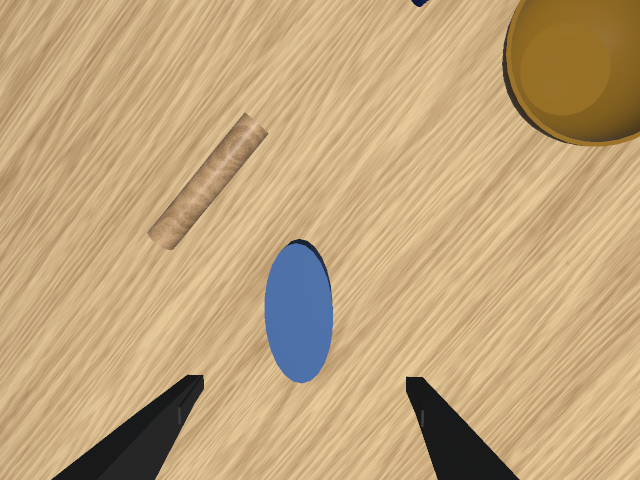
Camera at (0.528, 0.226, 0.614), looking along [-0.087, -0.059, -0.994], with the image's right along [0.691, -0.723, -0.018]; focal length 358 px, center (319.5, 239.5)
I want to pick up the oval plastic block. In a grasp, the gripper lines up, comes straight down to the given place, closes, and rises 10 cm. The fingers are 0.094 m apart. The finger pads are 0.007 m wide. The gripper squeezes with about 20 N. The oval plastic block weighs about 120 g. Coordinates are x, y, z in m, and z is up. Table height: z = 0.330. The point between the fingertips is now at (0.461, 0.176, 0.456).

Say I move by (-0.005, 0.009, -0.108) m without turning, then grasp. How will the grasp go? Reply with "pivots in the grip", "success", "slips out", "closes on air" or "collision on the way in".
success

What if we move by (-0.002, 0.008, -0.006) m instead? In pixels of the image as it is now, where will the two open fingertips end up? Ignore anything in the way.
(193, 367) and (388, 369)

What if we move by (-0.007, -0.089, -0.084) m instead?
(329, 412) and (461, 413)

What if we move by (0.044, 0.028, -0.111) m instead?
(264, 244) and (388, 245)

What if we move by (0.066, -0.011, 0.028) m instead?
(317, 319) and (570, 320)

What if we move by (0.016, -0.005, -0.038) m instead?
(251, 335) and (417, 336)

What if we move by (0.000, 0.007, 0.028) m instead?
(166, 405) and (408, 407)

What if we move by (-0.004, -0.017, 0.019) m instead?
(213, 438) and (438, 440)
